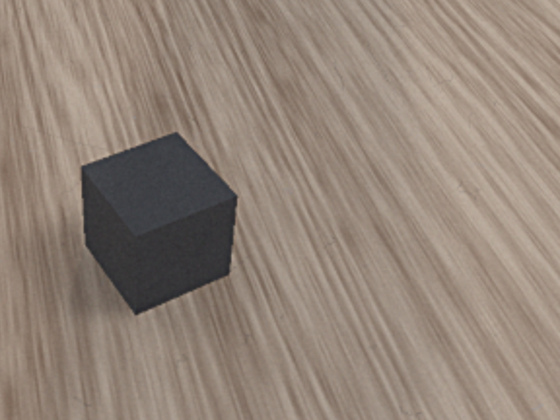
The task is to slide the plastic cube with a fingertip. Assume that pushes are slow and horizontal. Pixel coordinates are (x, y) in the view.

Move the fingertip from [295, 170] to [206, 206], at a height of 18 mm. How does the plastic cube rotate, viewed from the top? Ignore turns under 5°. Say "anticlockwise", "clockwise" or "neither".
clockwise
